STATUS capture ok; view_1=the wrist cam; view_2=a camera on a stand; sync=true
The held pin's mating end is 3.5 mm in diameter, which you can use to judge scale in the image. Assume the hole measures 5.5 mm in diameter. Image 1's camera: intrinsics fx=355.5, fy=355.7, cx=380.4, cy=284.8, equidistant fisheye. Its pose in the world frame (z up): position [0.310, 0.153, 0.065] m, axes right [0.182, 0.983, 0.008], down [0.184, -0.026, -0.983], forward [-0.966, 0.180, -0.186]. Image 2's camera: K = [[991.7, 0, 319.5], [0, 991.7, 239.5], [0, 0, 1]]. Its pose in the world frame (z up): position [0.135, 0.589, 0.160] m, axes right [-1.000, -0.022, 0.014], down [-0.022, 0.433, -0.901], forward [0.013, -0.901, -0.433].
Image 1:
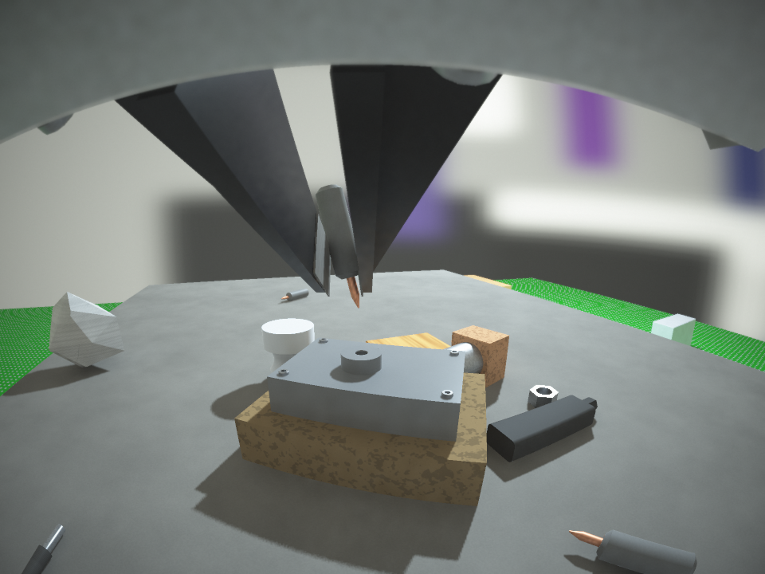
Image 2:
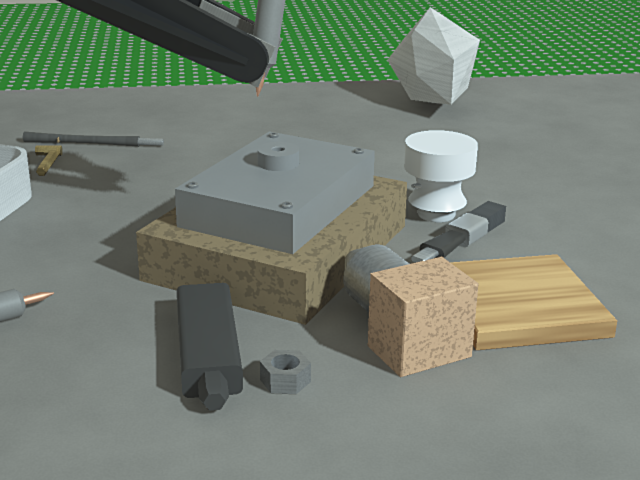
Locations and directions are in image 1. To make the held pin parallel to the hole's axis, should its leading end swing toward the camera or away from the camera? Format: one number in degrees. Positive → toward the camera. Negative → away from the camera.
-6.6

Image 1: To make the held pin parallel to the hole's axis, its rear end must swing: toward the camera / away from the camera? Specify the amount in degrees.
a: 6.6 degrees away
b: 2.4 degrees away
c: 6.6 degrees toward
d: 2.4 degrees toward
c

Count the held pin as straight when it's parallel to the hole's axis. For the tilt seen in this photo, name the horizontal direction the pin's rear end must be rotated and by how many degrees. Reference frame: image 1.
Right, 14.3°

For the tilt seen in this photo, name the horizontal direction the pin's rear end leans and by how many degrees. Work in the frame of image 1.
Left, 14.3°

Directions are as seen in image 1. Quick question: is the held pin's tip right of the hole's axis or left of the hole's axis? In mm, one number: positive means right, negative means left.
-1.0

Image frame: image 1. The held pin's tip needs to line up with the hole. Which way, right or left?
right

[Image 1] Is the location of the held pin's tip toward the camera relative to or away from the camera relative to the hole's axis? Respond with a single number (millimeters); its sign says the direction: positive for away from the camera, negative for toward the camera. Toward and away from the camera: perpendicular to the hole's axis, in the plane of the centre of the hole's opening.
-9.4

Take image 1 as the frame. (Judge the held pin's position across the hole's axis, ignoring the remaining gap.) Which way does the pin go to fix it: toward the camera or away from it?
Away from the camera, 9.4 mm.
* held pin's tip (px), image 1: (358, 308)
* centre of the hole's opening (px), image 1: (361, 352)
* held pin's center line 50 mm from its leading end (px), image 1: (328, 190)
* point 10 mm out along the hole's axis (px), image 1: (361, 331)
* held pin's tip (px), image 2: (257, 96)
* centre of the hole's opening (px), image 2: (278, 148)
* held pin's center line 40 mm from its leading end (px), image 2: (271, 4)
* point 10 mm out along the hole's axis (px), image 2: (278, 127)
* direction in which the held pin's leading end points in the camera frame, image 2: [-0.16, 0.96, 0.21]
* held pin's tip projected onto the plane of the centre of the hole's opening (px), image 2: (258, 146)
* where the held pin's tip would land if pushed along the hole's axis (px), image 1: (359, 360)

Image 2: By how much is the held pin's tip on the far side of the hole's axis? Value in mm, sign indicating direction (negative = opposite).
2.8

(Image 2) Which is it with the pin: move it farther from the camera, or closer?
Move it closer to the camera, 2.8 mm.
